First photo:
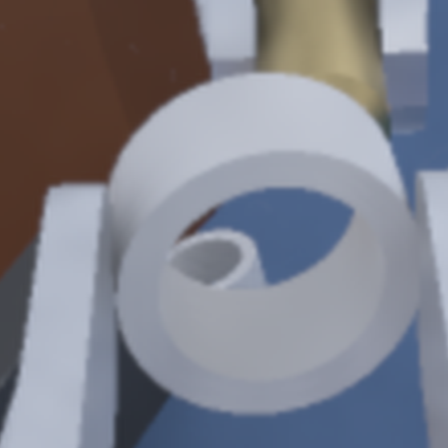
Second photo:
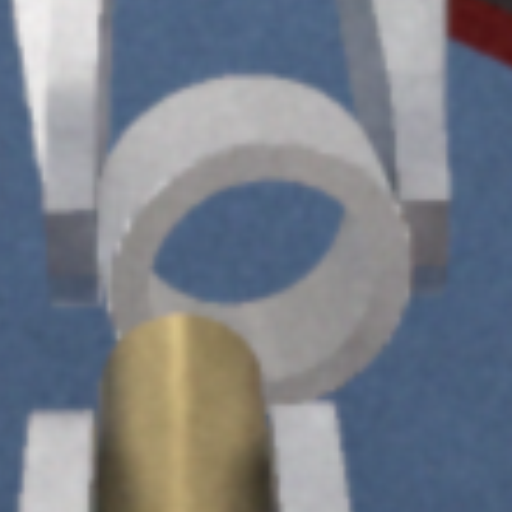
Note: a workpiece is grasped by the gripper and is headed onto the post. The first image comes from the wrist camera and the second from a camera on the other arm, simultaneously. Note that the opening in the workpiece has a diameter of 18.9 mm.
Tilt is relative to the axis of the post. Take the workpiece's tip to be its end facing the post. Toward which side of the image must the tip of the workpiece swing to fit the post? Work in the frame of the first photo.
Right

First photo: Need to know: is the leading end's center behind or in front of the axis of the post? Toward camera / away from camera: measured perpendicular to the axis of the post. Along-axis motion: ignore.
in front

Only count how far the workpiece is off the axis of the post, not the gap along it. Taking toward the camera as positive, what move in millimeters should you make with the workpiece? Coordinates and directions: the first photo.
-2 mm

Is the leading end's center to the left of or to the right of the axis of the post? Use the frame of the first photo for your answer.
left

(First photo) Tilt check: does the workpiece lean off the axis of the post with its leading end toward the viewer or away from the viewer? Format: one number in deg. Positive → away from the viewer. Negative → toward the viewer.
0
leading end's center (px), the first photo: (252,199)
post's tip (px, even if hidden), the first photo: (325,143)
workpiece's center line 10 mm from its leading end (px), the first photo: (268,269)
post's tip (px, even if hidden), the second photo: (181,370)
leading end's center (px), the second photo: (262,282)
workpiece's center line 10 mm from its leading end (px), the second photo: (242,221)
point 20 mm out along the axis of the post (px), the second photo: (178,237)
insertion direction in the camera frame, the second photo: [0.04, 0.31, -0.95]
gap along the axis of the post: 10 mm
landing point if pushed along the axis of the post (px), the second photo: (268,352)
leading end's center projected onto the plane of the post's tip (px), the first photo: (251,133)
